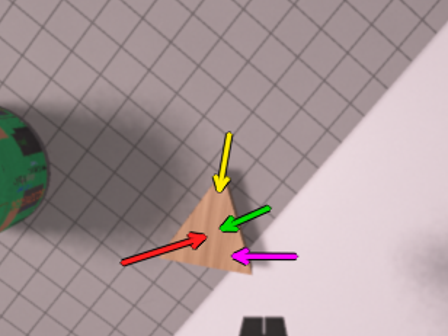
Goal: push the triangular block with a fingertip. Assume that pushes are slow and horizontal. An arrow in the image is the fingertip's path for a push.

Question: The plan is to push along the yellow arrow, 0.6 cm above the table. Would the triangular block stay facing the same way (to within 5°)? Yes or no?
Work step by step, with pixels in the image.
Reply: The push goes from (229, 134) to (219, 189).
In the image, it goes mostly down.
The center of mass is at (212, 232).
The push's line passes through the center of mass.
Pushing down, through the center of mass, slides it with almost no turn.
Answer: Yes
